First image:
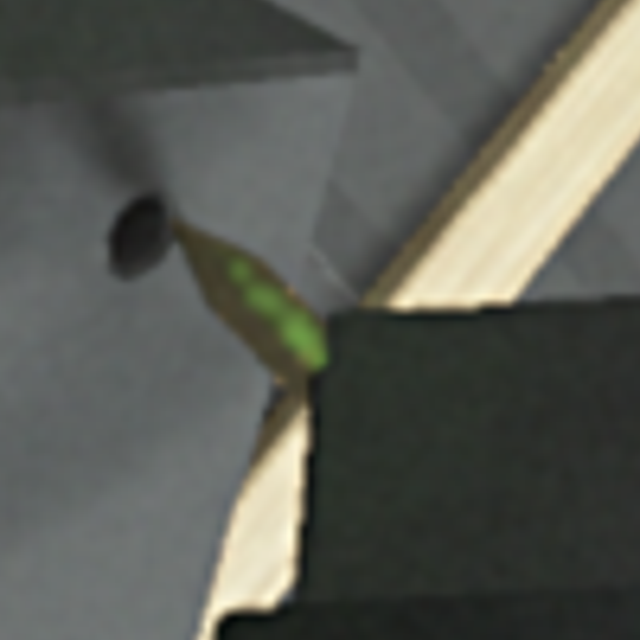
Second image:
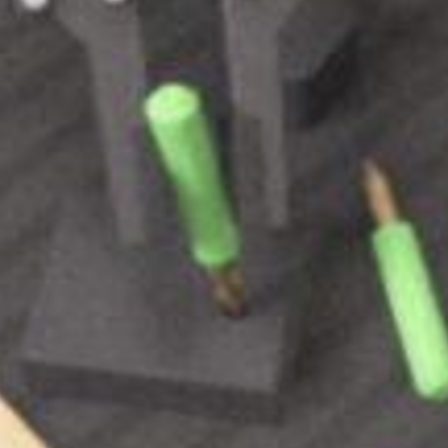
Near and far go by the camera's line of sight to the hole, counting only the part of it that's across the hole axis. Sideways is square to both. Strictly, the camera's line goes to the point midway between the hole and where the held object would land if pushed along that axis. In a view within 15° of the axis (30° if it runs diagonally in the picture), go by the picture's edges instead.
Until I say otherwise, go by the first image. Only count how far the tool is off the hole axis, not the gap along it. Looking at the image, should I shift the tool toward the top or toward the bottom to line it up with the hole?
Shift it toward the bottom of the image.

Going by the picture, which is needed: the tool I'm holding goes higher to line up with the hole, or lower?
lower

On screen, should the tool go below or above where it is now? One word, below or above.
below

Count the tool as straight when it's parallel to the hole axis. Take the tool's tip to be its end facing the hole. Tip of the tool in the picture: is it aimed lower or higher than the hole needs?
higher

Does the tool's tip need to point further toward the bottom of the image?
Yes

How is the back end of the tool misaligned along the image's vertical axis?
Tilted down

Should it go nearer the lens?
Yes

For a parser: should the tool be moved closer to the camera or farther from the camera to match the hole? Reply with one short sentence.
It should be moved closer to the camera.

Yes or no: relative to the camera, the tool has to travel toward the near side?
Yes
